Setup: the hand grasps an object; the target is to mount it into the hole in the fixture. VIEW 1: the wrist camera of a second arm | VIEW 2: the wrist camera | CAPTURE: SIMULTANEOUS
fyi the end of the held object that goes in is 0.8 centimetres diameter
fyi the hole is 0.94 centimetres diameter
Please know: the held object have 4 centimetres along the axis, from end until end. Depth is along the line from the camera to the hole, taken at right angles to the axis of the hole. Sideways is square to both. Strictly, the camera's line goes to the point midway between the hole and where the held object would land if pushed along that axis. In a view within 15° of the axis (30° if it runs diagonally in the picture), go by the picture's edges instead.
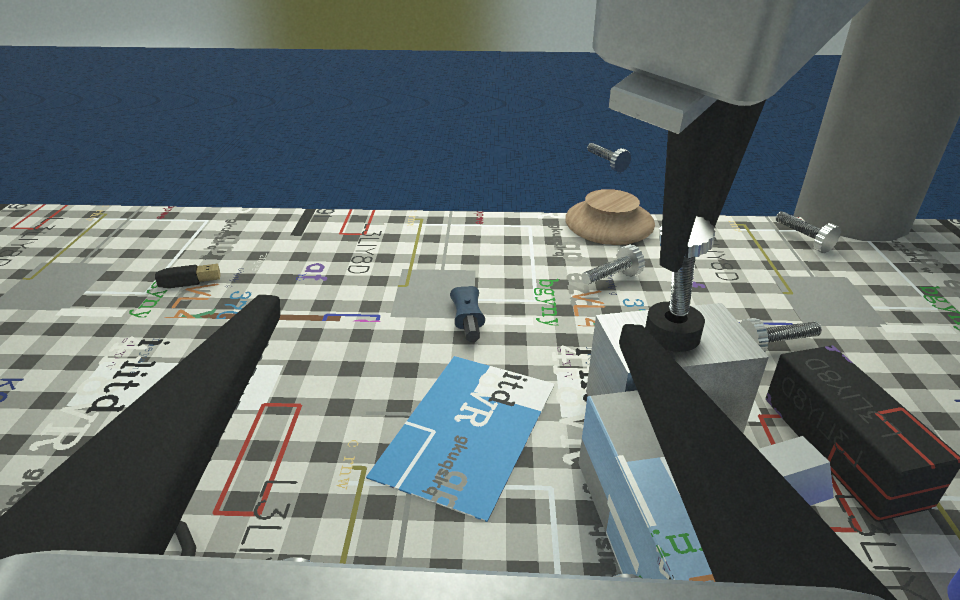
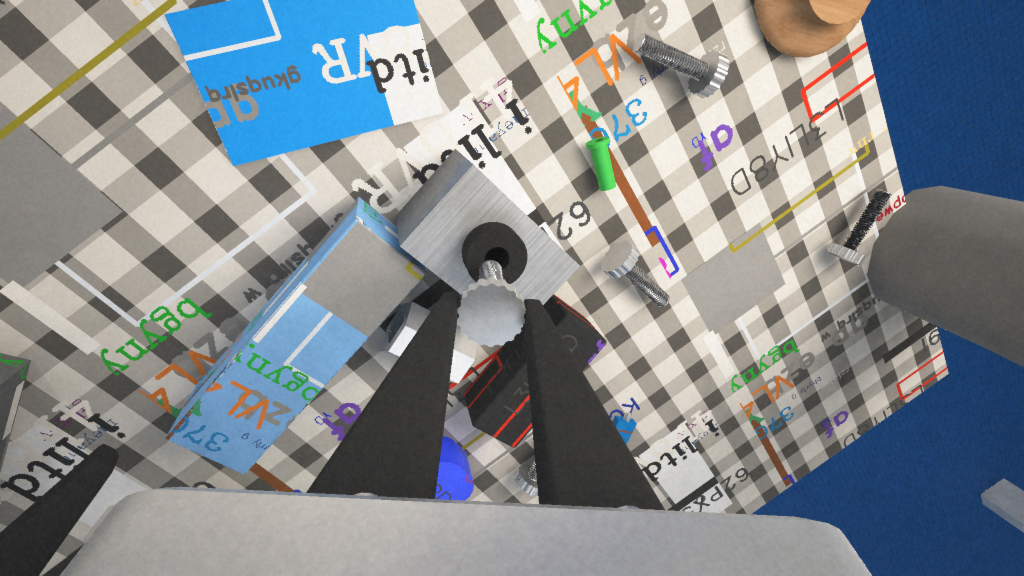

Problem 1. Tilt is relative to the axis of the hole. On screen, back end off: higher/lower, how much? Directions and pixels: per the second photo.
Higher, 1.9°
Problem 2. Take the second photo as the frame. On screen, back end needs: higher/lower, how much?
Lower, 1.9°
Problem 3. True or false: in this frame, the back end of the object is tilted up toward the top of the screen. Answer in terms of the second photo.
True
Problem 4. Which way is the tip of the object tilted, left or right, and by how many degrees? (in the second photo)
Right, 11.6 degrees
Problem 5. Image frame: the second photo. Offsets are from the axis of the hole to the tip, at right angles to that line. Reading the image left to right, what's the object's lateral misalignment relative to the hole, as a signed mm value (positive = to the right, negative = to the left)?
-3.7 mm
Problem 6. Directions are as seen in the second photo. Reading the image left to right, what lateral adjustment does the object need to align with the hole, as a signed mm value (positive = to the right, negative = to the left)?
+3.7 mm
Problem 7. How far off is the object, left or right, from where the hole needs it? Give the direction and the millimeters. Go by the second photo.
3.7 mm left
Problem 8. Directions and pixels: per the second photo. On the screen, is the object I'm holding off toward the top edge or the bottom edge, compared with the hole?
bottom
